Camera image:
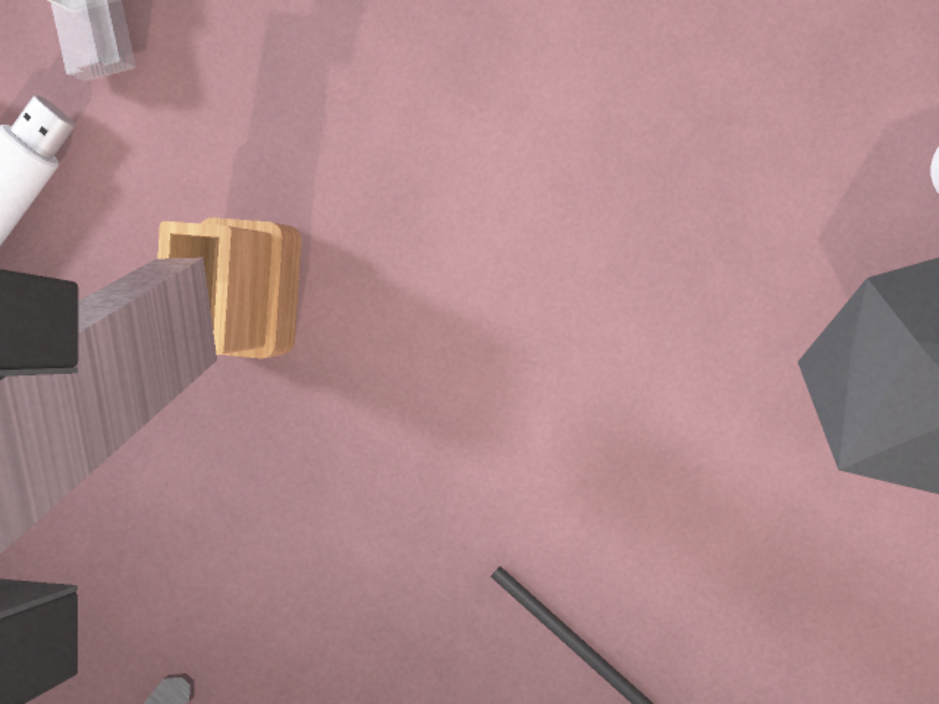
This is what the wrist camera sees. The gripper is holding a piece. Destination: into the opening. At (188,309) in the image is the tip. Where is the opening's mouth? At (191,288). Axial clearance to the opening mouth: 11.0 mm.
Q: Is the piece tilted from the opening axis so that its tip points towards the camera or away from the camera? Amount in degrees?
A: Away, 1.0°
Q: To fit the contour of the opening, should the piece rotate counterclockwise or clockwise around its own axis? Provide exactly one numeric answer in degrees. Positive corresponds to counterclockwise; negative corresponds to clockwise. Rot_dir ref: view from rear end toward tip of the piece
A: -5.5
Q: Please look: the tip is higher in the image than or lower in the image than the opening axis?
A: Lower
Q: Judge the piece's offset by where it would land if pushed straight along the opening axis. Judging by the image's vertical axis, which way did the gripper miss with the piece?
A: Down
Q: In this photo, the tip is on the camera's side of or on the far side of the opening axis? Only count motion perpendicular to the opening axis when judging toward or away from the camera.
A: Camera's side
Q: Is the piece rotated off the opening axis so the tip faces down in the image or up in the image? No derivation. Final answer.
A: Up
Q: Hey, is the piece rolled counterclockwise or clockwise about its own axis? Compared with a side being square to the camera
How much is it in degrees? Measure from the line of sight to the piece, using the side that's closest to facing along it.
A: Clockwise, 31.9°
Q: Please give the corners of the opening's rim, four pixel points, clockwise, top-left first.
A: (170,233), (219,237), (213,342), (164,338)
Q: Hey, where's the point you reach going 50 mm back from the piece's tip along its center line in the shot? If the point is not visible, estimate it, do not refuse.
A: (15,431)
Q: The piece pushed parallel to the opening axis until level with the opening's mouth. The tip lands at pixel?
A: (216,307)
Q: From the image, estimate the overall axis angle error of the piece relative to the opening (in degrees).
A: 15.0°
